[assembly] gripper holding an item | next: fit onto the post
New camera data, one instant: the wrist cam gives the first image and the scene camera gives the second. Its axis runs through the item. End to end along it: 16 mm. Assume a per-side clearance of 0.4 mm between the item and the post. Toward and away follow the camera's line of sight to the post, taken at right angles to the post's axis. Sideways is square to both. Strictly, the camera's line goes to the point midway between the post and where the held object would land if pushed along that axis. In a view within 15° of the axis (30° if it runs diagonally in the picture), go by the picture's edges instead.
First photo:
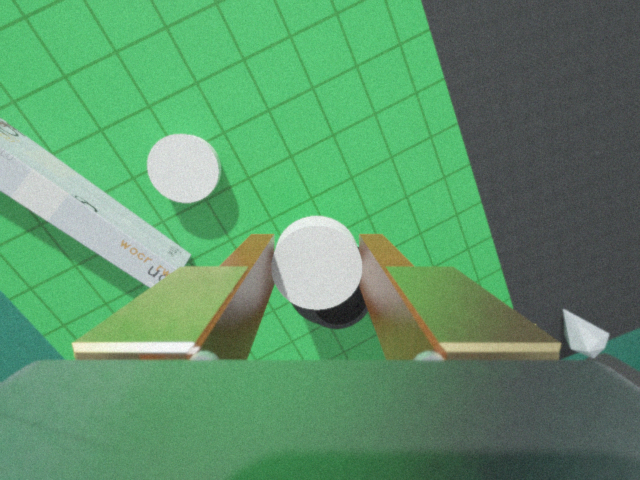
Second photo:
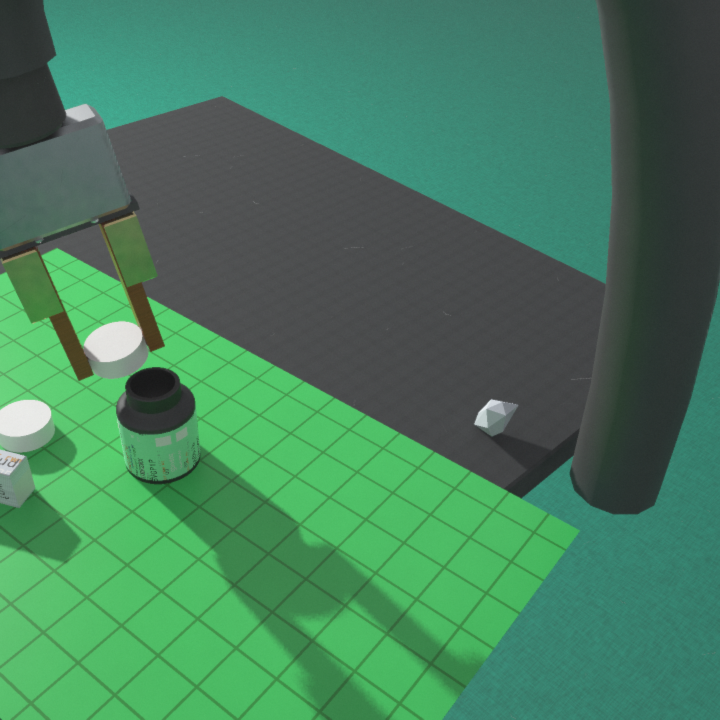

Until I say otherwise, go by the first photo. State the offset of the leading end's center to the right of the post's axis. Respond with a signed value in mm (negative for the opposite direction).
-0.5

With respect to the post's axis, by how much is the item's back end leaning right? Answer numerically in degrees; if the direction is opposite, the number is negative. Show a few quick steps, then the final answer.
Leading end at (316, 255)
10 mm back along its center line: (316, 263)
If it were straight, that would be at (320, 263)
The difference has a component of 3.7 px left
At about 2.2 px/mm, that's 3.7 / 2.2 = 1.7 mm
Its back end leans asin(1.7 / 10) = 10° that way, so its leading end points right
Final answer: -10

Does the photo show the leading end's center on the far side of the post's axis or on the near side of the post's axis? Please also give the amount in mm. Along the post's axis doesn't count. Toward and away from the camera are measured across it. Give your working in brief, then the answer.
The first photo: leading end at (316, 255), post at (340, 299)
The second photo: leading end at (119, 358), post at (152, 383)
Let g be the gap along the axis, d the offset away from the first photo's camera, and s the offset to the right in the first photo
s ≈ -0.5 mm
In the first photo it looks -23.7 mm out along the axis: 0.51 g + 0.86 d = -23.7
In the second photo it looks 20.1 mm out along the axis: 0.77 g - 0.5 d + 0.39 s = 20.1
Solving: g = 6.1 mm, d = -31.2 mm
Final answer: near side, 31.2 mm
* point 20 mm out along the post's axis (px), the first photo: (351, 319)
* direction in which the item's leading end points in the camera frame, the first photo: [0.00, -0.31, 0.95]
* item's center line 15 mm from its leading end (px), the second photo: (113, 342)
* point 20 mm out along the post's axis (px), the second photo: (149, 360)
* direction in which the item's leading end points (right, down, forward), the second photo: [0.10, 0.71, 0.70]
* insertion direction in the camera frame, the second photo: [-0.04, 0.78, 0.62]
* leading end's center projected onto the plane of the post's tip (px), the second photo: (121, 365)
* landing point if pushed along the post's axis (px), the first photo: (314, 251)

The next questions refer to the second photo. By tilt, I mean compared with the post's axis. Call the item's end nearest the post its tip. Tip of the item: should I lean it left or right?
Left.

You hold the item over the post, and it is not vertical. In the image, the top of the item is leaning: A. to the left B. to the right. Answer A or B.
A
